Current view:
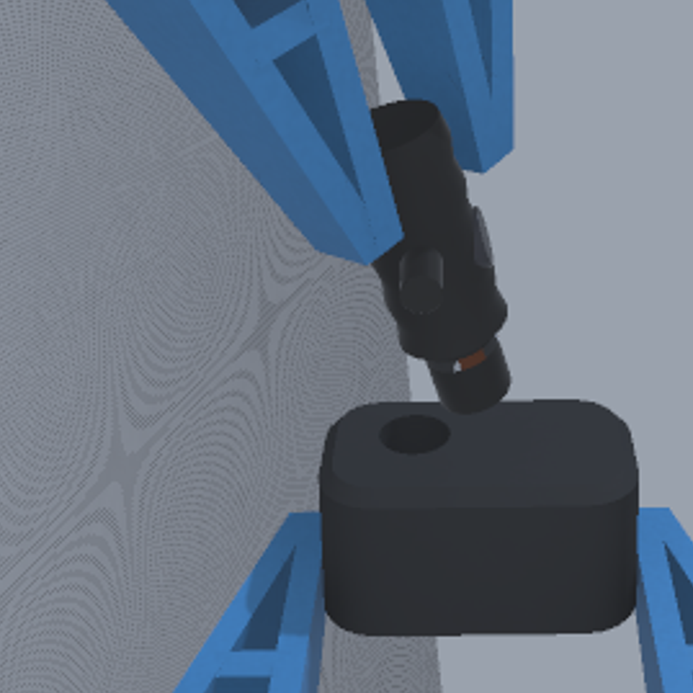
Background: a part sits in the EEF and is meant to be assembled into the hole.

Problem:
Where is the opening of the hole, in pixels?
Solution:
[414, 434]
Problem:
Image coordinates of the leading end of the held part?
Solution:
[476, 390]
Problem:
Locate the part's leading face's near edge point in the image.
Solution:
[478, 413]
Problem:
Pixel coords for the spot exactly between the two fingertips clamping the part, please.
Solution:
[418, 198]
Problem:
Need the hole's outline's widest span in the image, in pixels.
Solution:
71
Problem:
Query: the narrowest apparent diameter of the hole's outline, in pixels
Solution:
39
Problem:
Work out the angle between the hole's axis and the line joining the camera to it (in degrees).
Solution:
59
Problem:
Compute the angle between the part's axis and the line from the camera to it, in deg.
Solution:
55
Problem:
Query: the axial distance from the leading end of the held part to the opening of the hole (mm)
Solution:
13.1
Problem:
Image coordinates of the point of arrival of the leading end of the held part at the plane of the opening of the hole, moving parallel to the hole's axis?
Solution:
[477, 514]
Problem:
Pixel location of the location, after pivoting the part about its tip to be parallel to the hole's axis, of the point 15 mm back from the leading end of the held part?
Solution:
[474, 240]
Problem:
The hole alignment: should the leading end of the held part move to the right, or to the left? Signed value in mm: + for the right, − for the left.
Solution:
-6.2
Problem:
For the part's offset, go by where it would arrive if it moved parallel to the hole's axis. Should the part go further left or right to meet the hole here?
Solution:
left
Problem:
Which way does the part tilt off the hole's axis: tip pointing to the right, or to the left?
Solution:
right
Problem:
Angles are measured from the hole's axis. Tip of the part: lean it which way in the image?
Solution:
Left
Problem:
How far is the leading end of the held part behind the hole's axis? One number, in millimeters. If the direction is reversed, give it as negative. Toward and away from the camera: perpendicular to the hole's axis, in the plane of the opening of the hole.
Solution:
-14.3
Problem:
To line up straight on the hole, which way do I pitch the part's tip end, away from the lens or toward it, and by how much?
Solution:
Toward the lens, 7°
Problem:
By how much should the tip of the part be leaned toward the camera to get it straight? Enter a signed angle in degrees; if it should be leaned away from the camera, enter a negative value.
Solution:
7°
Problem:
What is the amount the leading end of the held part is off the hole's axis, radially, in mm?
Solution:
15.6
